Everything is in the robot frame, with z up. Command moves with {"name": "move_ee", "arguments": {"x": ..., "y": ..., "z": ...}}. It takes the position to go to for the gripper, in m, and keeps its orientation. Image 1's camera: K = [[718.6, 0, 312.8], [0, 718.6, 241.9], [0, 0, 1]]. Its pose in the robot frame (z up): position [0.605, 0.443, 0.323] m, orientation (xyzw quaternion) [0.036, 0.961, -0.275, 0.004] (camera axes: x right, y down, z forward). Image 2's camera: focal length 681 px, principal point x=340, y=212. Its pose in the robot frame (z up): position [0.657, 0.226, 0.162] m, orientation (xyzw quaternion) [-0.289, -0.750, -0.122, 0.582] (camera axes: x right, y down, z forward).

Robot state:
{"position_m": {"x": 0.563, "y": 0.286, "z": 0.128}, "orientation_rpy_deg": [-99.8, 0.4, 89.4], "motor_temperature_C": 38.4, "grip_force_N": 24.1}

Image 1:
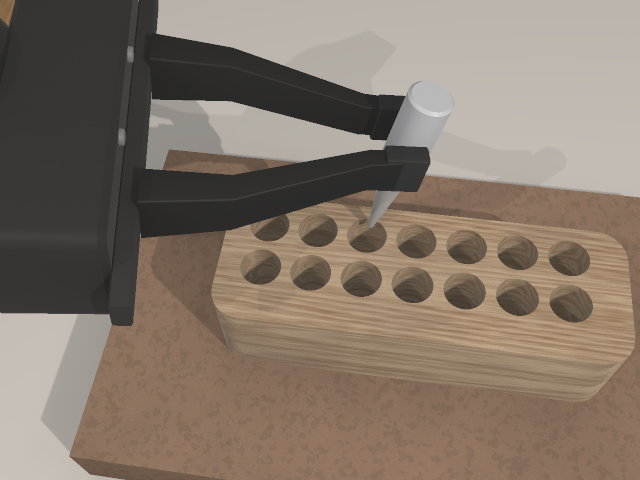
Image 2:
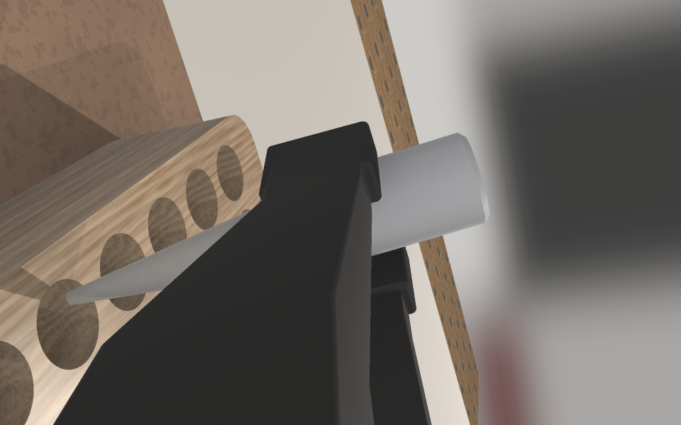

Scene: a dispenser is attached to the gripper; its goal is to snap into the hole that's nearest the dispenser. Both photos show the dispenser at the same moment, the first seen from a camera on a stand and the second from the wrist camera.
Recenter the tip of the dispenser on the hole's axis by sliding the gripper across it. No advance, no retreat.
{"name": "move_ee", "arguments": {"x": 0.565, "y": 0.290, "z": 0.128}}
